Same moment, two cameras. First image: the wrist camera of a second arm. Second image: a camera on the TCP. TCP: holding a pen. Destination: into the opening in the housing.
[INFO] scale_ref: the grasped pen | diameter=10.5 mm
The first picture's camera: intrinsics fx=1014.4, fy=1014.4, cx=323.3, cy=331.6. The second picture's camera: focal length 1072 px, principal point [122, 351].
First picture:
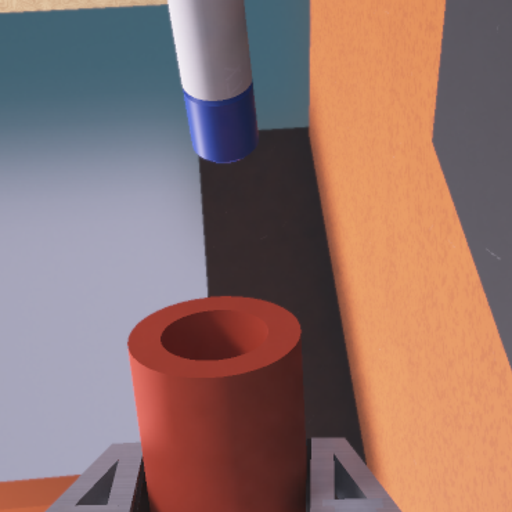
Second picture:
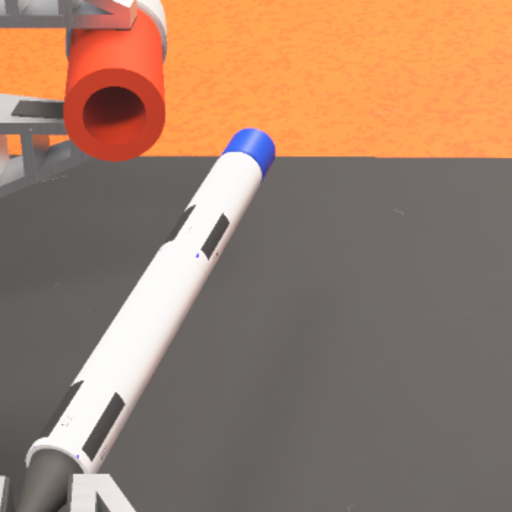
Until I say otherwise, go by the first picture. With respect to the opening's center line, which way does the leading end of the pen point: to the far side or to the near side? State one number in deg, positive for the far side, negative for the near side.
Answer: 21
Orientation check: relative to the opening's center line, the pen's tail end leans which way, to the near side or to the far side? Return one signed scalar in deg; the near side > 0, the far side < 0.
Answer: 21
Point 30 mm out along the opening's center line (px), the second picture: [112, 180]
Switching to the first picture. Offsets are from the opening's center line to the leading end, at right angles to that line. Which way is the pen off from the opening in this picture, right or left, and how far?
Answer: Right, 4.1 mm
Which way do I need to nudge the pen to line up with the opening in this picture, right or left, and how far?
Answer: Left, 4.1 mm
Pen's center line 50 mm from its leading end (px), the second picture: [180, 268]
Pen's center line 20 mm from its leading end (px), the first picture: [210, 34]
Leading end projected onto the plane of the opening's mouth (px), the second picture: [247, 112]
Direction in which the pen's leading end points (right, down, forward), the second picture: [0.36, -0.59, 0.72]
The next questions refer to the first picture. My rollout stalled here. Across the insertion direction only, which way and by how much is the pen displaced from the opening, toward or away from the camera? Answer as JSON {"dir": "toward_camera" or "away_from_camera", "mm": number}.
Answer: {"dir": "away_from_camera", "mm": 30.8}
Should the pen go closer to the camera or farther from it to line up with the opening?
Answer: Closer
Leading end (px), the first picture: [226, 145]
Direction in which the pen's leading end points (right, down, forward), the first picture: [0.04, 0.66, 0.75]
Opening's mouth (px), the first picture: [214, 334]
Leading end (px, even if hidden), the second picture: [253, 147]
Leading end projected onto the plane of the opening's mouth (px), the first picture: [234, 246]
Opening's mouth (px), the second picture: [114, 115]
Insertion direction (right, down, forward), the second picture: [0.01, -0.63, 0.78]
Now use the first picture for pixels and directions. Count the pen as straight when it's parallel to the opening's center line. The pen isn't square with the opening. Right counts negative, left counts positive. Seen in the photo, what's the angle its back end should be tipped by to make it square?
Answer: -3°
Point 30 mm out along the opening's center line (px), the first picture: [195, 123]
